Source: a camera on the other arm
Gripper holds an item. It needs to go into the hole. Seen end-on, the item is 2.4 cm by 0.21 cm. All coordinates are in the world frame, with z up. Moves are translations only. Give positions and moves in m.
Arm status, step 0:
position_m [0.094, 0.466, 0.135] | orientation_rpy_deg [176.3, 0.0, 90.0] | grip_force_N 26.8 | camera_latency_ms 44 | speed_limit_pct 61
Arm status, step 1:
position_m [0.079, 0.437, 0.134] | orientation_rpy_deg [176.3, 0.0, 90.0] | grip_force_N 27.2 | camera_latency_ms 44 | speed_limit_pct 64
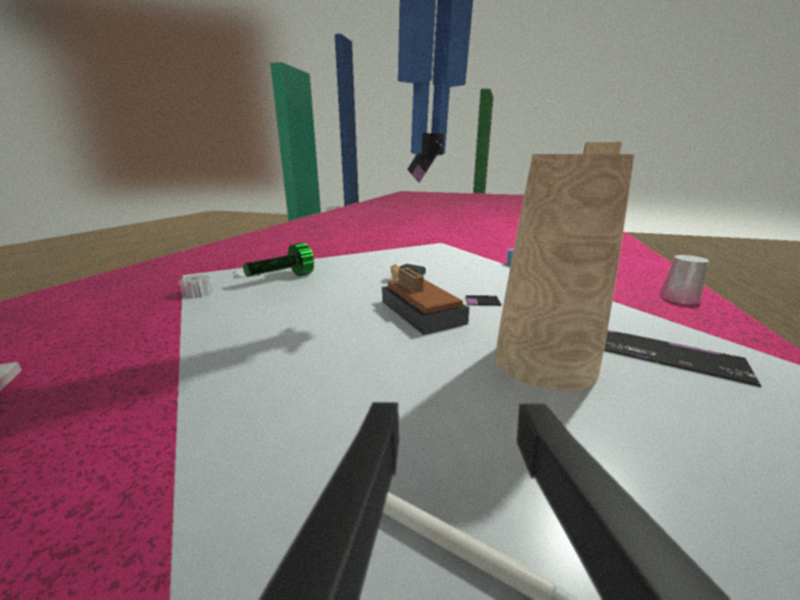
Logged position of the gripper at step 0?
[0.094, 0.466, 0.135]
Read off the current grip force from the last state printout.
27.2 N
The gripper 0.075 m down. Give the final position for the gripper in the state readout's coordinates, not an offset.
[0.079, 0.437, 0.059]
